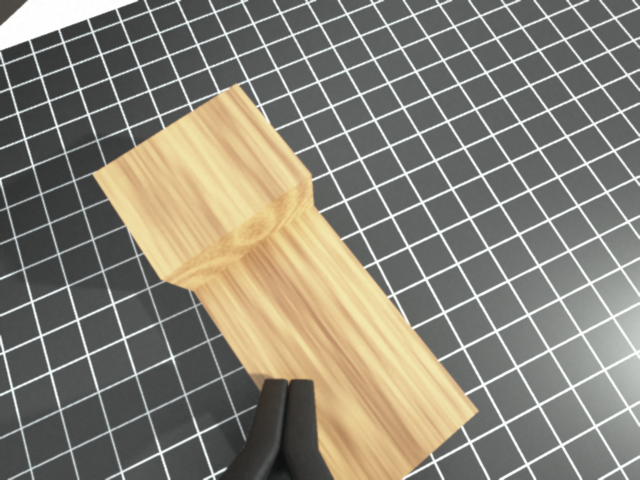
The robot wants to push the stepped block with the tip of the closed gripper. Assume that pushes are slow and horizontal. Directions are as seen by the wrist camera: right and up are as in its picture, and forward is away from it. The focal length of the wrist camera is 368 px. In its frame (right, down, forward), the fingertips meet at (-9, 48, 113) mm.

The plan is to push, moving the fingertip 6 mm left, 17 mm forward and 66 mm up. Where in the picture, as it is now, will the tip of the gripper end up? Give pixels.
(276, 189)

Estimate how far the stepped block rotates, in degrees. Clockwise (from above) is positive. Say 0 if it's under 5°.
0
